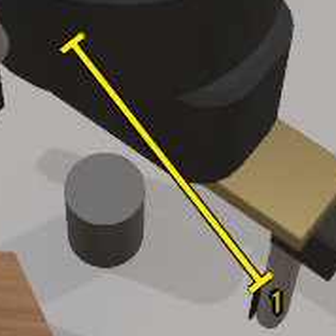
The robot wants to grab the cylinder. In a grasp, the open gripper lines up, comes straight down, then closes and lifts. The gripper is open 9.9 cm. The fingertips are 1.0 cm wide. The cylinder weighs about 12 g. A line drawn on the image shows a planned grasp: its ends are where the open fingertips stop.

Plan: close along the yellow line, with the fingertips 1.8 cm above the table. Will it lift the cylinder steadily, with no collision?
No.
